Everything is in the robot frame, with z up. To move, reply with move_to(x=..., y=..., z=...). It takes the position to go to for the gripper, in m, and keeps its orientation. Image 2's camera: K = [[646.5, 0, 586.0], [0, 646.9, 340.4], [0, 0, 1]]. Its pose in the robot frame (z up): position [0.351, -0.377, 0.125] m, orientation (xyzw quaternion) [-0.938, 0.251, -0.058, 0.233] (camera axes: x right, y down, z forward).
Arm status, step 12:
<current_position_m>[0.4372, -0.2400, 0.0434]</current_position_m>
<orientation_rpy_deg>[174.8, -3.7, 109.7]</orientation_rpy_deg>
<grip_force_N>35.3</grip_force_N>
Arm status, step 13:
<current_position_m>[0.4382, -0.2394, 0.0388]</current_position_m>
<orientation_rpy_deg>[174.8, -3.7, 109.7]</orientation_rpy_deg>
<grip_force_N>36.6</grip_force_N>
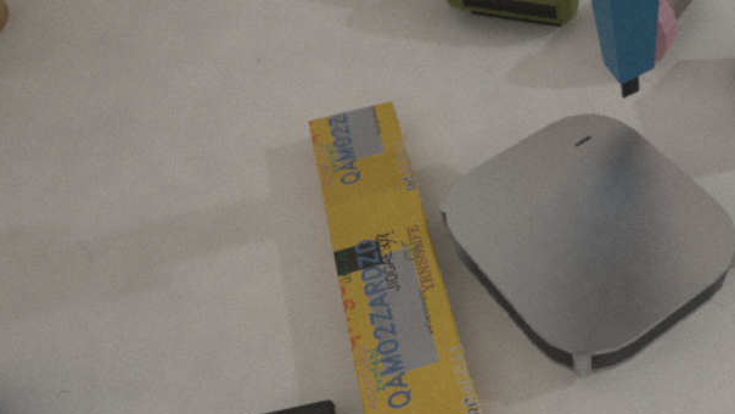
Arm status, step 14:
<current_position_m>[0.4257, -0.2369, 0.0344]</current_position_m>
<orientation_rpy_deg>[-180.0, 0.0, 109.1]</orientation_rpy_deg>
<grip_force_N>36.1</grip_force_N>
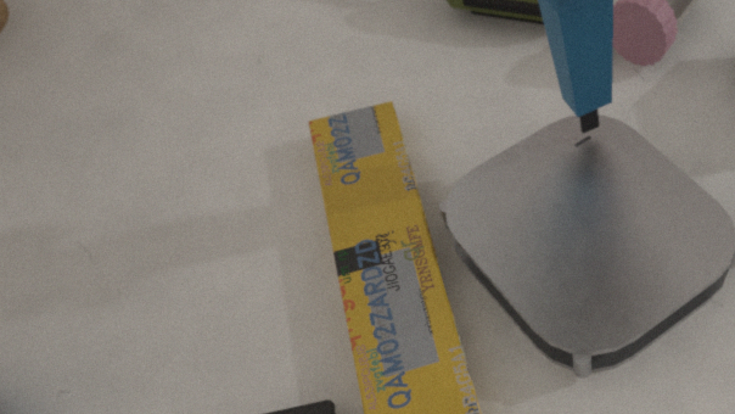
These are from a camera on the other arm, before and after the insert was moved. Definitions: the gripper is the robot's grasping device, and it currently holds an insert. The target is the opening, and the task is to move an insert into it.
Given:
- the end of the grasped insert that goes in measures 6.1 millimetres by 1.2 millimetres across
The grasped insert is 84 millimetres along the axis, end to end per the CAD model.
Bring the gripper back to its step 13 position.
move_to(x=0.4382, y=-0.2394, z=0.0388)
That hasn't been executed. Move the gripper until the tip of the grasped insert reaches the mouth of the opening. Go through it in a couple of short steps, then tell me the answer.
Now at [0.4257, -0.2369, 0.0344]
Move by [-0.0031, -0.0005, -0.0031]
x: 0.4257 - 0.0031 = 0.4226
y: -0.2369 - 0.0005 = -0.2374
z: 0.0344 - 0.0031 = 0.0313
Answer: move_to(x=0.4226, y=-0.2374, z=0.0313)
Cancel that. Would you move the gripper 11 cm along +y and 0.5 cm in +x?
move_to(x=0.4307, y=-0.1269, z=0.0344)
